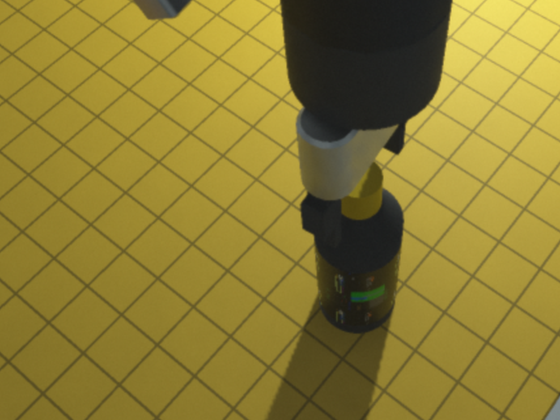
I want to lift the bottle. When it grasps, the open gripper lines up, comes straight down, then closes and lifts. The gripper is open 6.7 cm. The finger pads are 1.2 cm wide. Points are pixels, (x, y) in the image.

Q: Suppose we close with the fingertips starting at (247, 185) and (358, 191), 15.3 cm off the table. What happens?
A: A finger hits the bottle on the way in.
